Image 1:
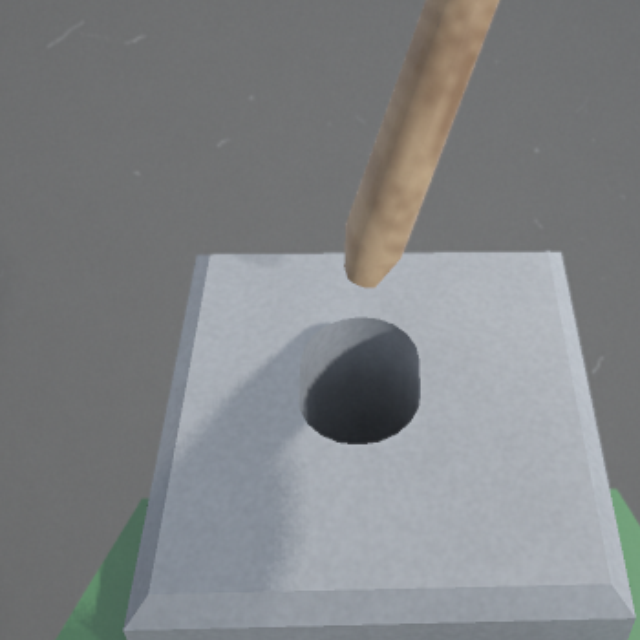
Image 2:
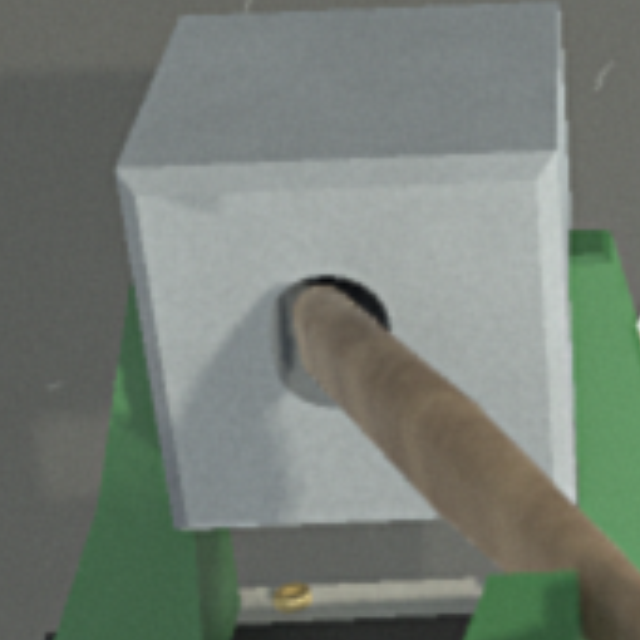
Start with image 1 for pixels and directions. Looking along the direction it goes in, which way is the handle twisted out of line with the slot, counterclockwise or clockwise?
It's twisted 5° counterclockwise out of line.
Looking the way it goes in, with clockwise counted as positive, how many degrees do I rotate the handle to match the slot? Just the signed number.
+5
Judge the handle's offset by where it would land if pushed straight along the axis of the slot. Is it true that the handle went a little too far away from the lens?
Yes
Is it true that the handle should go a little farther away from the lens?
No
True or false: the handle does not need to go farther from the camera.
True
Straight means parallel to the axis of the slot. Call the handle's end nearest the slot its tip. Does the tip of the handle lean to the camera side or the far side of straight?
It leans to the camera side, by 22°.
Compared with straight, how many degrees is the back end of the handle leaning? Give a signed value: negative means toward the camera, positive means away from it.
+22°
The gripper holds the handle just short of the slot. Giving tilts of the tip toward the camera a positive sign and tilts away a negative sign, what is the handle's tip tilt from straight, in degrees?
+22°
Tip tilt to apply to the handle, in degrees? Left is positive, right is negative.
-20°
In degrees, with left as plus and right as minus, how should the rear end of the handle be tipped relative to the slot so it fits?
+20°
